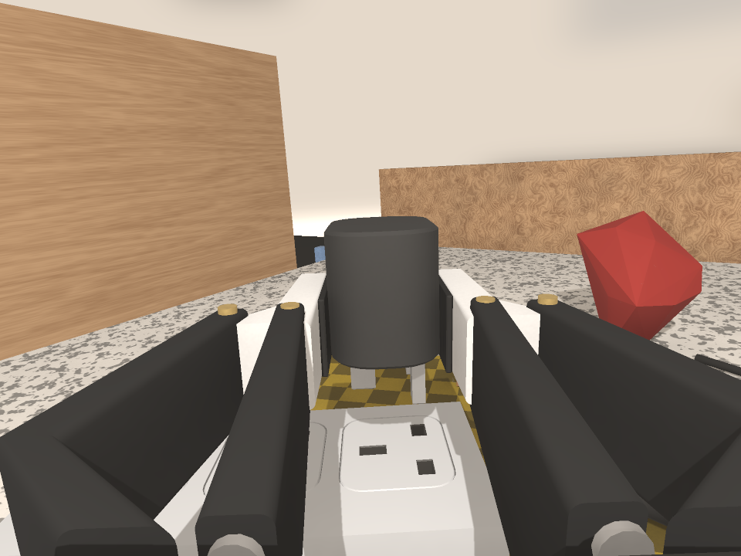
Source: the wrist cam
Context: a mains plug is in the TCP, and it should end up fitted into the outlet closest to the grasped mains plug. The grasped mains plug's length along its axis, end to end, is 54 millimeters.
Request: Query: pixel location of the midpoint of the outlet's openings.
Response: x=394, y=448

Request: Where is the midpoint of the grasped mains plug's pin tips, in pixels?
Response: x=386, y=386

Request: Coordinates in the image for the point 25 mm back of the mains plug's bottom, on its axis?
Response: x=383, y=314

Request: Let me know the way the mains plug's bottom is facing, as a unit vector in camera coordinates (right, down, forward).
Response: [0.04, 0.98, 0.21]

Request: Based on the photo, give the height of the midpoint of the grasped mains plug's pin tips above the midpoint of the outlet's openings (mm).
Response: 24.1

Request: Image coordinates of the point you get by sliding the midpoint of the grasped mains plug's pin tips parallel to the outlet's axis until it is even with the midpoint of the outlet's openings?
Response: x=389, y=449

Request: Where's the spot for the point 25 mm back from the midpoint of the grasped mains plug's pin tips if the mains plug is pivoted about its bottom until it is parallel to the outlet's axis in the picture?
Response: x=382, y=314

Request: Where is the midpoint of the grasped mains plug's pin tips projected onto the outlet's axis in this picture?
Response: x=391, y=385

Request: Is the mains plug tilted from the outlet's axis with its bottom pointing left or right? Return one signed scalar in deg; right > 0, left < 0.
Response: -1

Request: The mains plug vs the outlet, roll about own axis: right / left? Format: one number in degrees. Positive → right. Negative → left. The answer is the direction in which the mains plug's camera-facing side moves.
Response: 0

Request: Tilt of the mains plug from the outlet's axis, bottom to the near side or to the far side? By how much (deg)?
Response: 1 degree to the near side

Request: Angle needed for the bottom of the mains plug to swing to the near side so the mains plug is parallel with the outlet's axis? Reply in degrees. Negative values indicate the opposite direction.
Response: -1

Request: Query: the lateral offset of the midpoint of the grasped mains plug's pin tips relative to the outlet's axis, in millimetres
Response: 1.8
